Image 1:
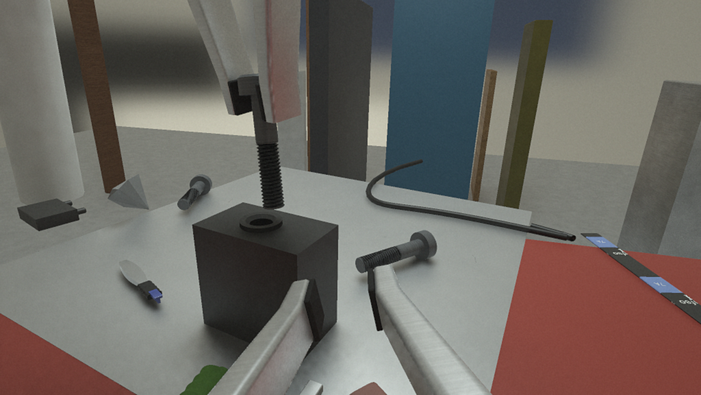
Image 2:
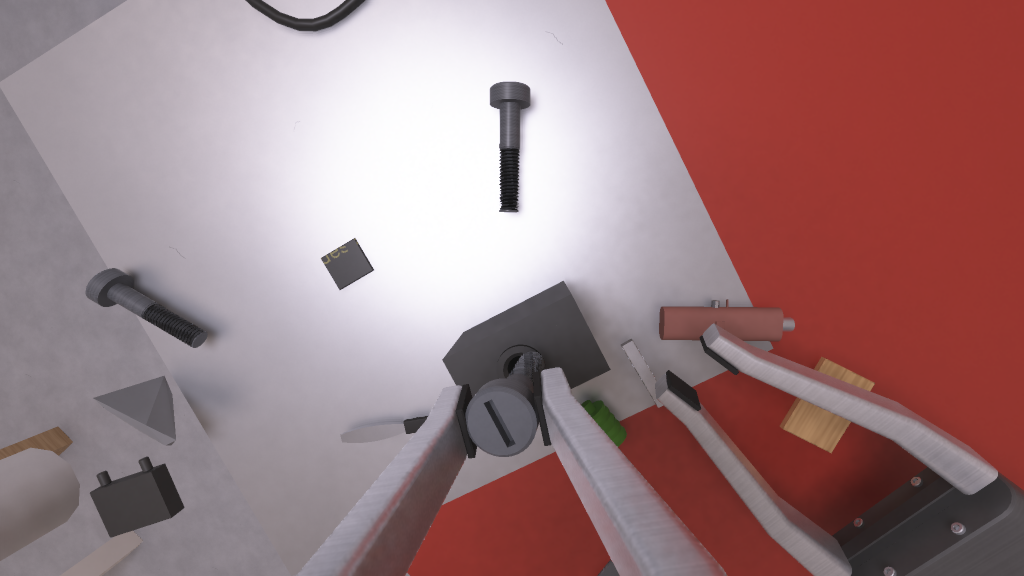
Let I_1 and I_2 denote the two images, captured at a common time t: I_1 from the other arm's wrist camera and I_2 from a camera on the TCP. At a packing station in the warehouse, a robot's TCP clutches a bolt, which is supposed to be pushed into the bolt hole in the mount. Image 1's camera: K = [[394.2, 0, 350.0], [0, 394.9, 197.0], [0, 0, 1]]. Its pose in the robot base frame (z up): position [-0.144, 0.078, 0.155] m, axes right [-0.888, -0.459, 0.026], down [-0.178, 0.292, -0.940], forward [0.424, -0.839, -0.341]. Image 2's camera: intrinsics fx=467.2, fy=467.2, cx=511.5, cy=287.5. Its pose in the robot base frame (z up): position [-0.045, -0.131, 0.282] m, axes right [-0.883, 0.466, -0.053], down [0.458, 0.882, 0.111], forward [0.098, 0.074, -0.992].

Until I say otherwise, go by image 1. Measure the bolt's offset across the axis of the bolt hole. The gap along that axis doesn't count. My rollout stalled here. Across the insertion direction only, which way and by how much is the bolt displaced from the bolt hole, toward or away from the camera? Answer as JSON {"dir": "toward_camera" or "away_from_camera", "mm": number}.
{"dir": "toward_camera", "mm": 2.6}
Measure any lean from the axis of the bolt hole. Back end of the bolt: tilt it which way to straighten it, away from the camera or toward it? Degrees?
Toward the camera, 7°
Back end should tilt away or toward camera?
toward
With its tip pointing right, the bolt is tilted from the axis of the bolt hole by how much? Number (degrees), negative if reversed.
3
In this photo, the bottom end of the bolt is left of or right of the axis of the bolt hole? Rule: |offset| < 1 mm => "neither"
right
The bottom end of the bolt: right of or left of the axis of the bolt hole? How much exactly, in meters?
right, 0.0071 m
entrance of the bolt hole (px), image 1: (261, 219)
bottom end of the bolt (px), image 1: (273, 206)
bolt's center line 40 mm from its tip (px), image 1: (266, 132)
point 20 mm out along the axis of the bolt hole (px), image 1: (259, 185)
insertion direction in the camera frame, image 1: [-0.03, 0.94, 0.34]
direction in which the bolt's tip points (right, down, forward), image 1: [0.05, 0.97, 0.24]
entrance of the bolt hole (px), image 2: (521, 370)
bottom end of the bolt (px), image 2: (531, 363)
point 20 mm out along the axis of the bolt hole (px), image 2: (519, 383)
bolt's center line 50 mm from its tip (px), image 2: (511, 402)
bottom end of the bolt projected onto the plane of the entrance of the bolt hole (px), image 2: (532, 358)
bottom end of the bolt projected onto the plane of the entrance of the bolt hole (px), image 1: (274, 220)
